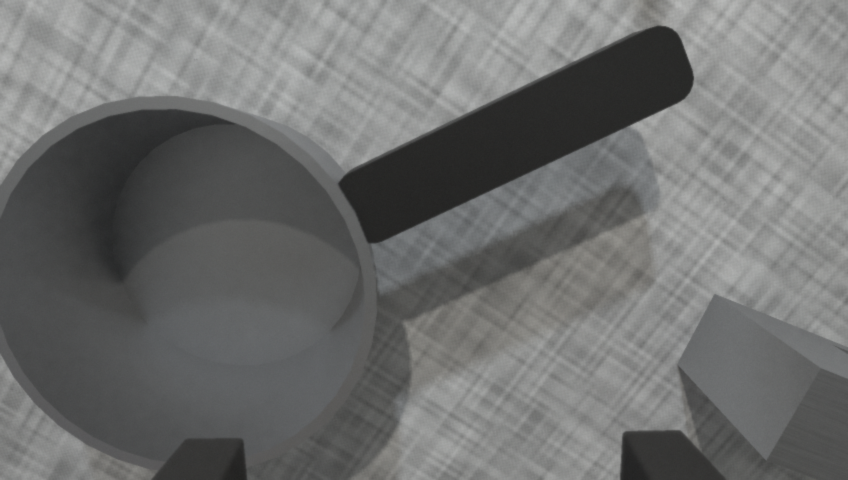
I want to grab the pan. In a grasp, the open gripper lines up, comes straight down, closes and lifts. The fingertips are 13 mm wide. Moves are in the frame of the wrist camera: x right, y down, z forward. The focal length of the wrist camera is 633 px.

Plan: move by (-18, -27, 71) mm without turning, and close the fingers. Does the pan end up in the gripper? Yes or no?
No

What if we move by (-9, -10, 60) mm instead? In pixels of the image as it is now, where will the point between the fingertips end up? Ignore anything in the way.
(395, 348)

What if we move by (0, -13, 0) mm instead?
(433, 394)

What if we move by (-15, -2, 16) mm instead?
(353, 428)

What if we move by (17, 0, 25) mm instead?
(513, 426)

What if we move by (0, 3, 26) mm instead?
(433, 436)

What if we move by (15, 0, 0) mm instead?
(522, 470)
